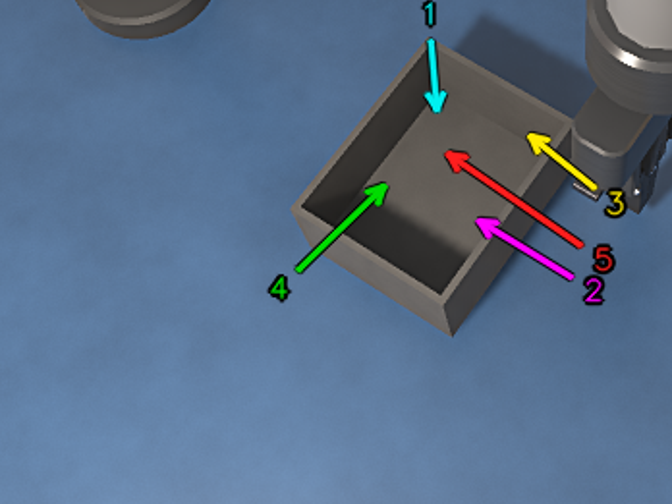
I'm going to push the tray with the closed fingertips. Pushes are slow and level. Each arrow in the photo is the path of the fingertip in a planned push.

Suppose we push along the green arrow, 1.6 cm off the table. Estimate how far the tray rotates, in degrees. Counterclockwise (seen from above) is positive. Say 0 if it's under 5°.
-18
